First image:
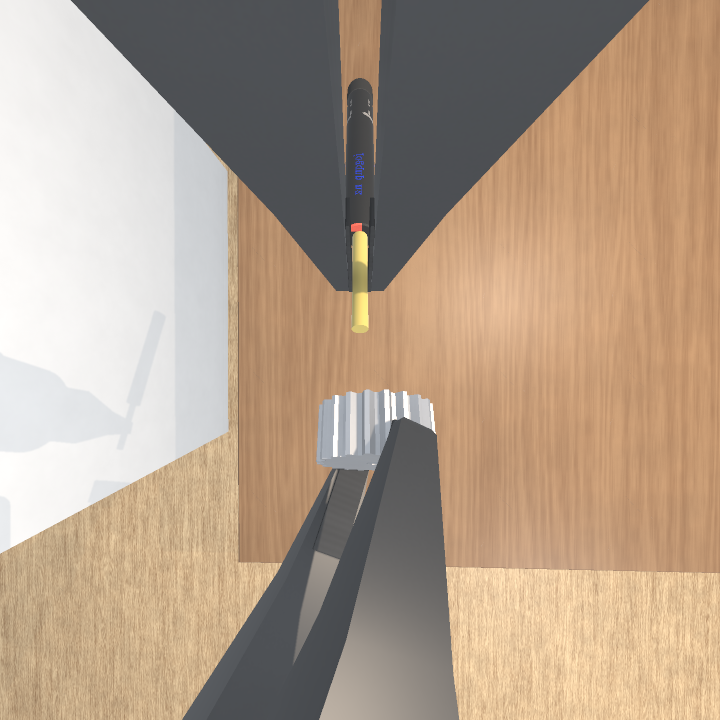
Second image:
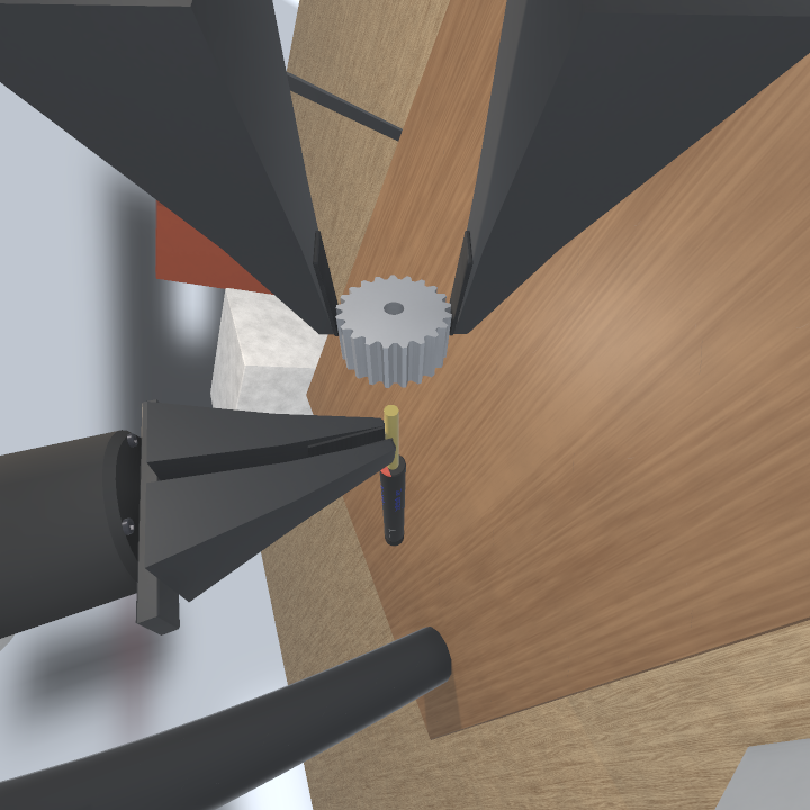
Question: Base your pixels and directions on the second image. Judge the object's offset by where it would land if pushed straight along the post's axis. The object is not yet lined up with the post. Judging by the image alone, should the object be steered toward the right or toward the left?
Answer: Toward the left

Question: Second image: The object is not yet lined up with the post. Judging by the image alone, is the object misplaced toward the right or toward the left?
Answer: Toward the right

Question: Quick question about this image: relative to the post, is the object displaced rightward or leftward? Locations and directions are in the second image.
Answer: It's displaced rightward.

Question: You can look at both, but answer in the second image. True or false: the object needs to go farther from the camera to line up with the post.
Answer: False

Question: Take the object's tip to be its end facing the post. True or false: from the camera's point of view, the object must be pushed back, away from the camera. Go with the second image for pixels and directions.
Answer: False

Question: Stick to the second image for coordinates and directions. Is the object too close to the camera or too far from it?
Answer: Too far
